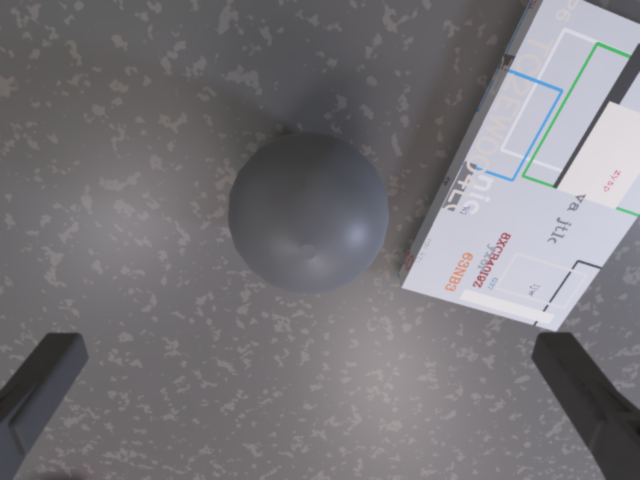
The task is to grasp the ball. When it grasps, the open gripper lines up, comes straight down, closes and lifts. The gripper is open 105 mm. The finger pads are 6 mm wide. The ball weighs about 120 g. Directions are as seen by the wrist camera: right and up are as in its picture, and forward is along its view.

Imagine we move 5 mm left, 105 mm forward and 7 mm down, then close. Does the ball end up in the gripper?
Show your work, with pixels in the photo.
Open fingertips: (191, 307) and (416, 307)
Their height above the table: 50 mm
Way in: clear.
Between the pads: nothing. They close 6 mm to the side of it.
Answer: No.

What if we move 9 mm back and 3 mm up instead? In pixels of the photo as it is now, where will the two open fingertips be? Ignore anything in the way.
(65, 342) and (551, 342)
